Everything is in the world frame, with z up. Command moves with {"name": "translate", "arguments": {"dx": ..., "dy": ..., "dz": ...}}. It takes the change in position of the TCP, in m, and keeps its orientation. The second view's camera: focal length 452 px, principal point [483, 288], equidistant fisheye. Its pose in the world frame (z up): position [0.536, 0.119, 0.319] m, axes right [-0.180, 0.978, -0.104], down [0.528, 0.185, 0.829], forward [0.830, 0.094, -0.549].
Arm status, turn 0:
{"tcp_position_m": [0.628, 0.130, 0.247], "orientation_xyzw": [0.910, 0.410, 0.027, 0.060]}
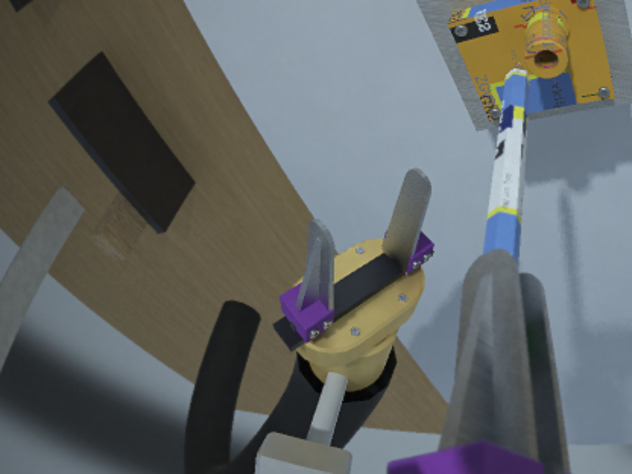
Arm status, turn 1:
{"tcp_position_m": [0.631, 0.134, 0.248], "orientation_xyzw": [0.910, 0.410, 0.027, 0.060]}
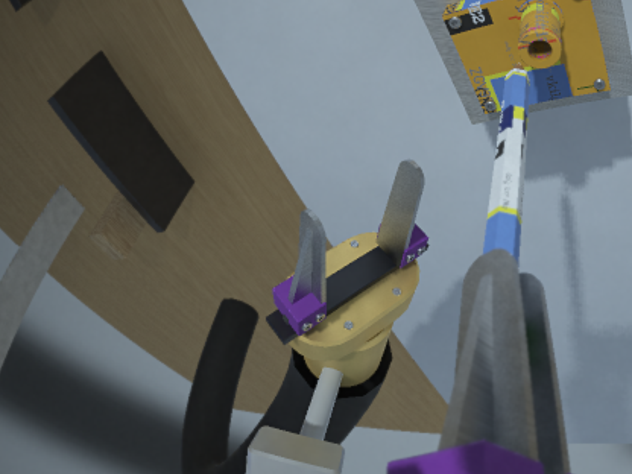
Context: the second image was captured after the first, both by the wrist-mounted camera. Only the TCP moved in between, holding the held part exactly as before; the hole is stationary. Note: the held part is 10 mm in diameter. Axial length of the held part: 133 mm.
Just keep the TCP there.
{"name": "translate", "arguments": {"dx": 0.000, "dy": 0.000, "dz": 0.000}}

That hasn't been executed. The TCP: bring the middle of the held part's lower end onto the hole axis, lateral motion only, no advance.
{"name": "translate", "arguments": {"dx": -0.007, "dy": 0.007, "dz": 0.000}}
